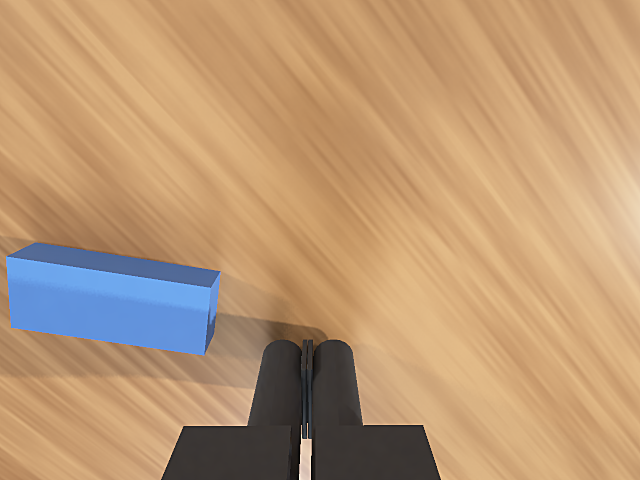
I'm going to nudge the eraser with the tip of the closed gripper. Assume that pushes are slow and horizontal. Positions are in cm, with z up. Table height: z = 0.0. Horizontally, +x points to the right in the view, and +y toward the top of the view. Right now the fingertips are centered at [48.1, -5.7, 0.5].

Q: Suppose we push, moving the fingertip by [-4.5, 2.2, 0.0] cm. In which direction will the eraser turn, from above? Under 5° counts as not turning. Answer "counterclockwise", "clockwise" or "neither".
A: neither

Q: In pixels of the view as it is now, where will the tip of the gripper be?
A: [149, 306]

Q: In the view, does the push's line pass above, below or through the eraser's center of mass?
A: Through it

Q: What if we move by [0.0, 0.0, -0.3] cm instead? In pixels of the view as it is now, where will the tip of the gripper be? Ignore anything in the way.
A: [308, 366]
